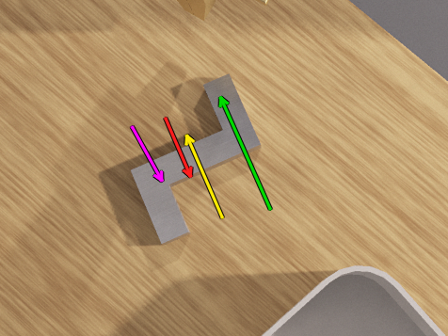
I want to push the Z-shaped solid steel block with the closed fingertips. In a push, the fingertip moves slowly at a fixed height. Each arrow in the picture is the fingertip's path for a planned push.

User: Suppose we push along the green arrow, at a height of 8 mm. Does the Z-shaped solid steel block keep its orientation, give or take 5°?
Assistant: No.
